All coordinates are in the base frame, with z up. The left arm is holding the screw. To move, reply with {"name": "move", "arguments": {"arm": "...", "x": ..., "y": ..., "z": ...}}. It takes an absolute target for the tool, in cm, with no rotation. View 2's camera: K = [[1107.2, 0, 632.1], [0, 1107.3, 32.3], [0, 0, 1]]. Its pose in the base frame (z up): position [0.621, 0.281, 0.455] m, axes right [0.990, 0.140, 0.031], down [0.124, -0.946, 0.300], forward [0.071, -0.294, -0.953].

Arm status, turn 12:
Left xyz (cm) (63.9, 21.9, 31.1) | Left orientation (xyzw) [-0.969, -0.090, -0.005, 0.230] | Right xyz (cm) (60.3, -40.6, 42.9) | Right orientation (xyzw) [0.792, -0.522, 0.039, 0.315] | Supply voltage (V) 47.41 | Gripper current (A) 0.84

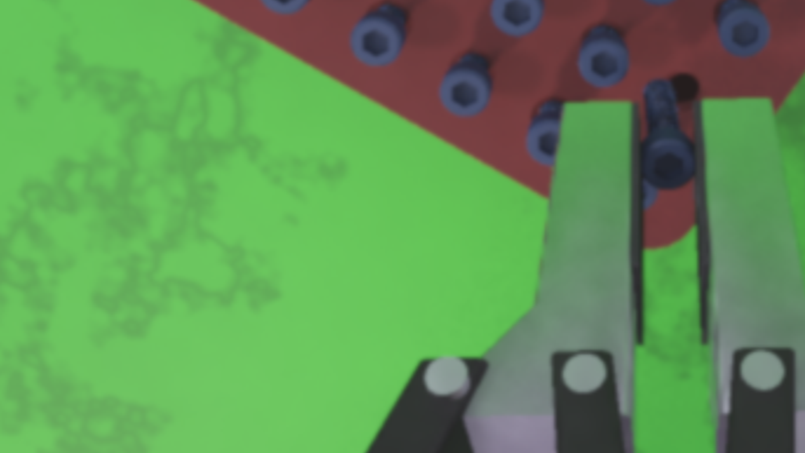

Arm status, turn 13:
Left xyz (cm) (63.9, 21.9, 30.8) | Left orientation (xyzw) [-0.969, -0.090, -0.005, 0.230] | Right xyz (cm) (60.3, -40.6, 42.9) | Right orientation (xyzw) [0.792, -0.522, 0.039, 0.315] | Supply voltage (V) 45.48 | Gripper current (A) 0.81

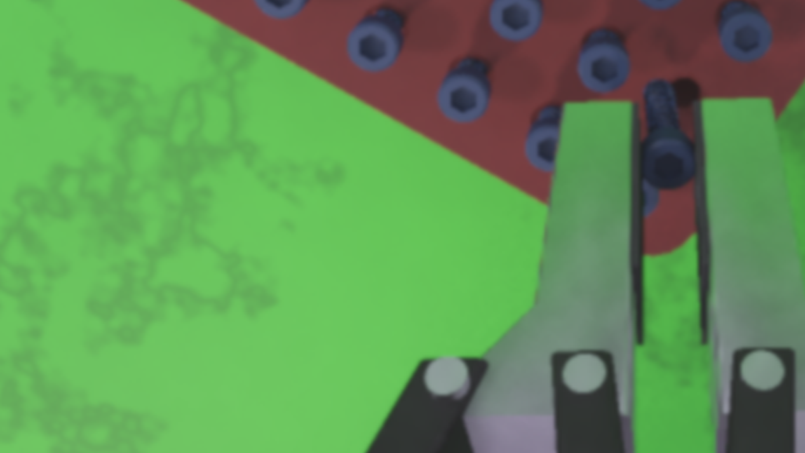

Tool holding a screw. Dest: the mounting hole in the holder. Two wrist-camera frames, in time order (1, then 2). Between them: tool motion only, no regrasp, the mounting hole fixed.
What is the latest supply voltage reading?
45.48 V
